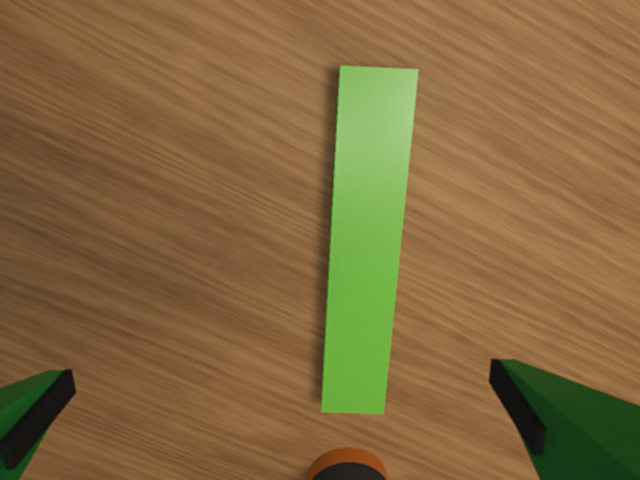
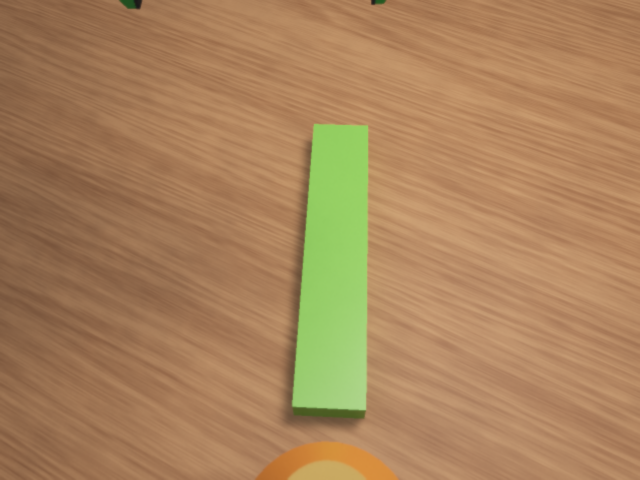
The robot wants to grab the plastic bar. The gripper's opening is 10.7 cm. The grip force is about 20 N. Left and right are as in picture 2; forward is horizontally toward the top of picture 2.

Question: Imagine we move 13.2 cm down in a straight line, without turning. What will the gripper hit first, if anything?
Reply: Nothing
